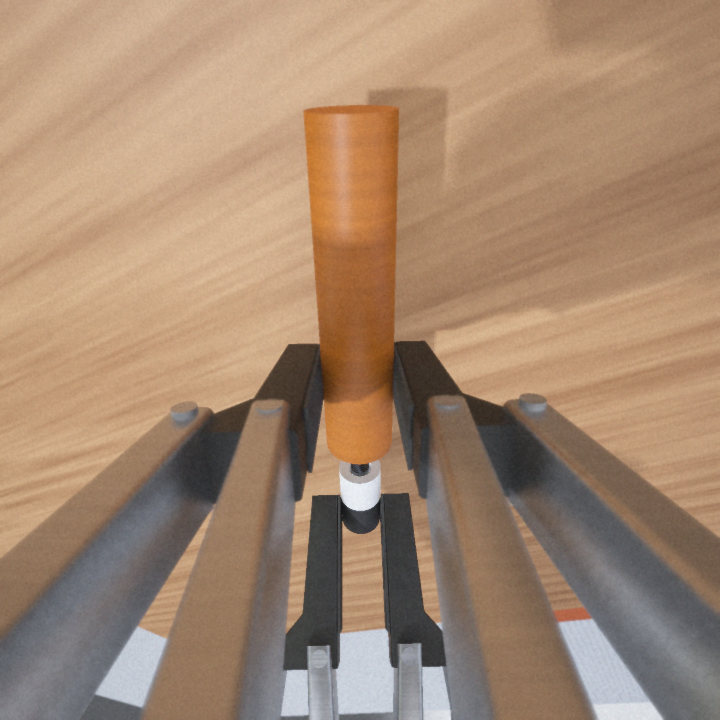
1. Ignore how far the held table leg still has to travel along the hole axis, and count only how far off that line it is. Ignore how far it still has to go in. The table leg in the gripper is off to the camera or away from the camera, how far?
To the camera, 3.7 mm.
